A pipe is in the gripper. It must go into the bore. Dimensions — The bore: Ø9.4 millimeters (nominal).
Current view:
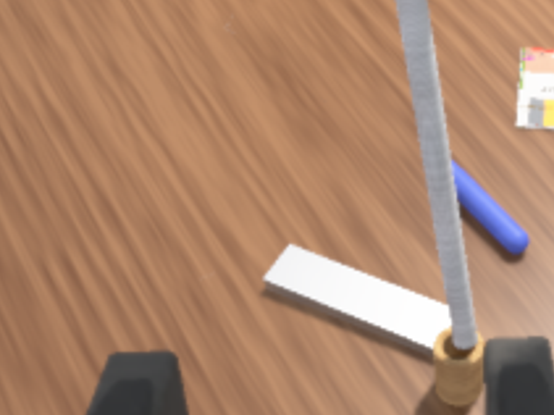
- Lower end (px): (465,340)

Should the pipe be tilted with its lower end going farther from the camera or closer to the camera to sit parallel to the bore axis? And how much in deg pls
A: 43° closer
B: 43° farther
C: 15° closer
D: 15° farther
D

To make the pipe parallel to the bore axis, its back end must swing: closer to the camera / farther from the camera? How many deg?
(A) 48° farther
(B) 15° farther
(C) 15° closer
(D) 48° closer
C
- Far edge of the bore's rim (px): (458,331)
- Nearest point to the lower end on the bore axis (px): (458,332)
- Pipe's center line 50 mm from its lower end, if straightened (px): (464,223)
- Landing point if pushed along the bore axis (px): (465,352)

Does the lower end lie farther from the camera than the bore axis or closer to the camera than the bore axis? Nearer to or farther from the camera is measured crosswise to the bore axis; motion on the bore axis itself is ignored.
Closer
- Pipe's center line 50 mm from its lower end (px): (441,191)
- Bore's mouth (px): (458,344)
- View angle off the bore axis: 35°
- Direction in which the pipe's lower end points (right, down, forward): [0.08, 0.76, 0.65]
